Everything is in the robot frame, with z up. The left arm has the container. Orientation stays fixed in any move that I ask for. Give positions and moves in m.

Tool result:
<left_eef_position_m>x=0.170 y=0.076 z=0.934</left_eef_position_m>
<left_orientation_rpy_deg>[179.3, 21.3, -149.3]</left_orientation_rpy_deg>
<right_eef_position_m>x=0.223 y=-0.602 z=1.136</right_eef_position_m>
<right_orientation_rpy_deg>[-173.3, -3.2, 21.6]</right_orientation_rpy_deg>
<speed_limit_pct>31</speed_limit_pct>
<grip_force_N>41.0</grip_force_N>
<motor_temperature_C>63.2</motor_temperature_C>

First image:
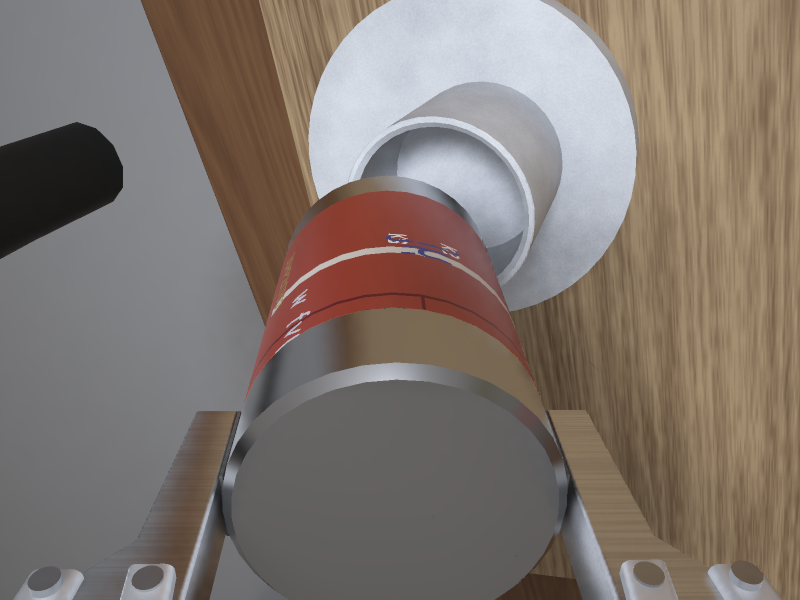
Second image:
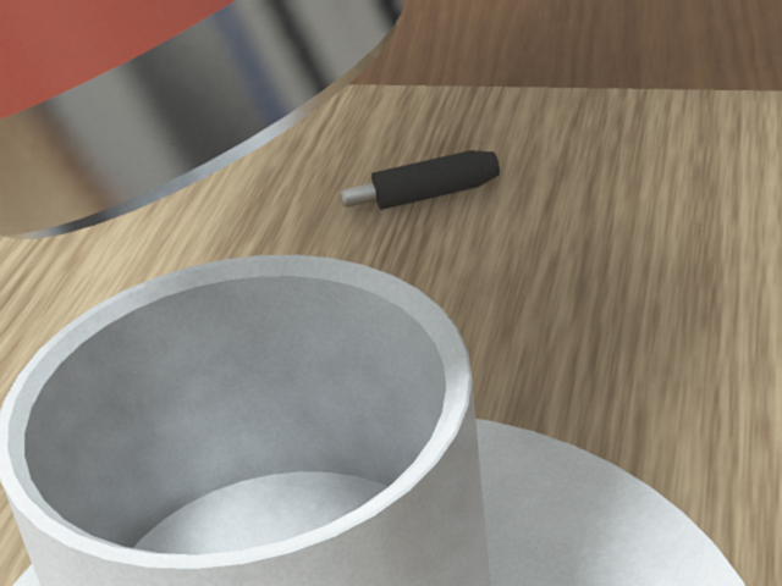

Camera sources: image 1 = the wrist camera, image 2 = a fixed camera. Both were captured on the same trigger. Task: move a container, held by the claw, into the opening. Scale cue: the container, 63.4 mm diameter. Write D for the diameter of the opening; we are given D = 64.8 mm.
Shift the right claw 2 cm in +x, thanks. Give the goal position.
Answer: x=0.243 y=-0.602 z=1.136
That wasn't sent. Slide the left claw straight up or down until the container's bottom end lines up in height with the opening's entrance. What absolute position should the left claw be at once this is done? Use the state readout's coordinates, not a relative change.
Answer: x=0.170 y=0.076 z=0.888
